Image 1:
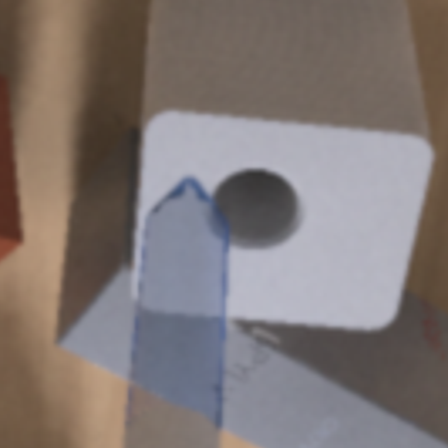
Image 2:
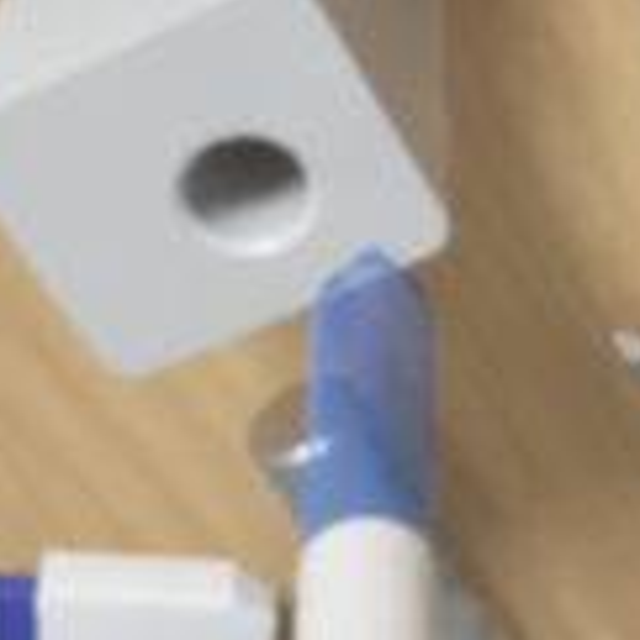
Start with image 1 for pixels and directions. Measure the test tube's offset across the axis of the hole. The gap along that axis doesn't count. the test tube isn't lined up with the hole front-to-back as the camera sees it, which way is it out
forward, toward the camera

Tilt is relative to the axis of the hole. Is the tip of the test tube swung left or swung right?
It's swung right.

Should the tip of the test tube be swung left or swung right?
It should be swung left.

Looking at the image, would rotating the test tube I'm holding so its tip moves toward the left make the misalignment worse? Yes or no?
No

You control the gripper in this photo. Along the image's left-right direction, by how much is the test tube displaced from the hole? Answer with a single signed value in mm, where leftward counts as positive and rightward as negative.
+8.7 mm

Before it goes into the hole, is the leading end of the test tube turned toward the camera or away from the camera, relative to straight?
toward

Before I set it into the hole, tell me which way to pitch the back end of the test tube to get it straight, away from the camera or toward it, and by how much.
Toward the camera by 2.2°

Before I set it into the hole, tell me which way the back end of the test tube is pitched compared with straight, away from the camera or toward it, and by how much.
Away from the camera by 2.2°
